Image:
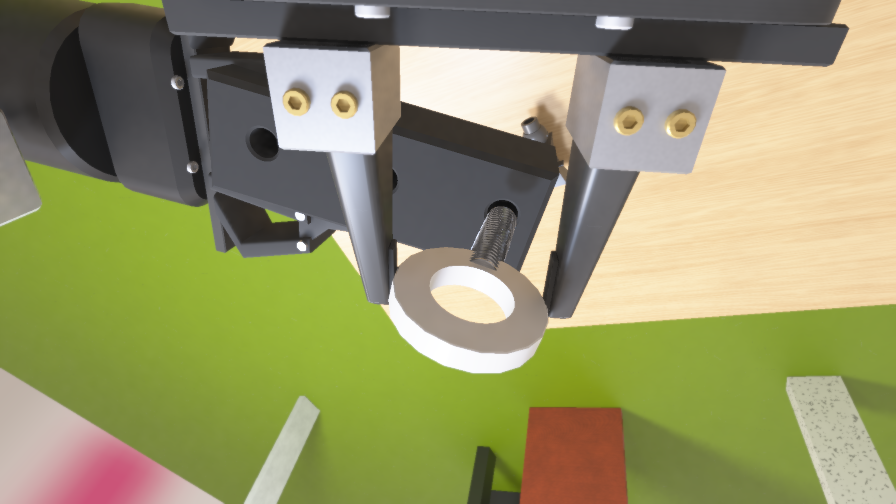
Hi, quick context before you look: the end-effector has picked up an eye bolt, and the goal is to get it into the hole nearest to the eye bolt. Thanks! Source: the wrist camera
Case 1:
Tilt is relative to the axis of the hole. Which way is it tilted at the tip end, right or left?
right

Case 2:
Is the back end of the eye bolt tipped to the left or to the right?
left

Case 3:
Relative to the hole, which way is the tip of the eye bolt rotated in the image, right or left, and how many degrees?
Right, 6 degrees

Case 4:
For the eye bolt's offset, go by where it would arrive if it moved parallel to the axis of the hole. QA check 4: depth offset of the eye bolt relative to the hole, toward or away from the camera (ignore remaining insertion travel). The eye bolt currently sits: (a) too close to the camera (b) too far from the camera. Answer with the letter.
a

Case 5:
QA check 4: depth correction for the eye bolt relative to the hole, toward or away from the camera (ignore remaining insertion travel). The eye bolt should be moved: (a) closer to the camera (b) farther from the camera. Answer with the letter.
b

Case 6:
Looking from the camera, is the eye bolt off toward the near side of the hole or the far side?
Near side
